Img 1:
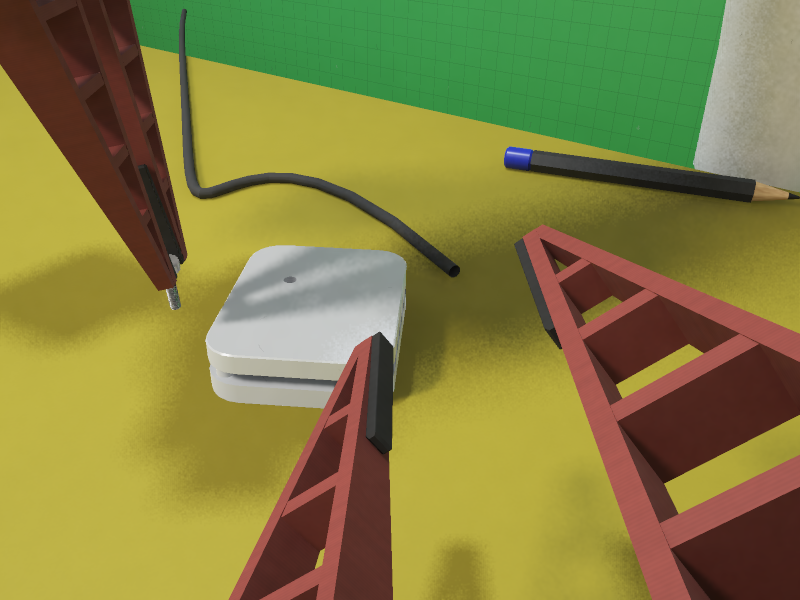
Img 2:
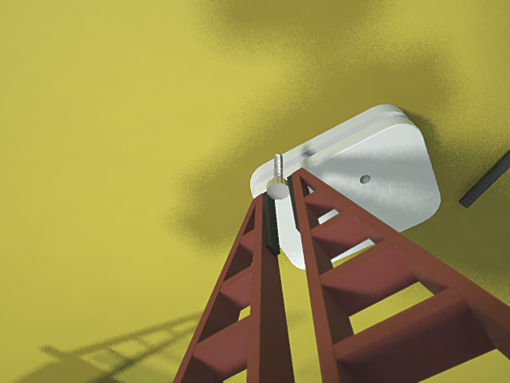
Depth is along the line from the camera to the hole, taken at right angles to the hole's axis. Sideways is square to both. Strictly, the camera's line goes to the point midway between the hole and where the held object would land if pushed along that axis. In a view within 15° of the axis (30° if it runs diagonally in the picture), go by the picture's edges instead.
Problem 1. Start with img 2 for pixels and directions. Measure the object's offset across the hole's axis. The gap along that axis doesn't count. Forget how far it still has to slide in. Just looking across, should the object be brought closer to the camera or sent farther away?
farther away
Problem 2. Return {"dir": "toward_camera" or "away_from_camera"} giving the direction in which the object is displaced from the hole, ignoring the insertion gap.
{"dir": "toward_camera"}
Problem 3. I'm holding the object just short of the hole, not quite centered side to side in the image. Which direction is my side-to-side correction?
Rightward.
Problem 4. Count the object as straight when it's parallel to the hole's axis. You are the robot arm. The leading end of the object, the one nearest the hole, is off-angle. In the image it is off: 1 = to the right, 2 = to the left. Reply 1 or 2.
1
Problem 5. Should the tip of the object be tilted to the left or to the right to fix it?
The tip should be tilted to the left.
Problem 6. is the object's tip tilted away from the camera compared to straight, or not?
no
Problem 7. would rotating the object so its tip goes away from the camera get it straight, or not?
yes
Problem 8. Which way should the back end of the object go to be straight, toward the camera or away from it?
Toward the camera, by 2.4°.
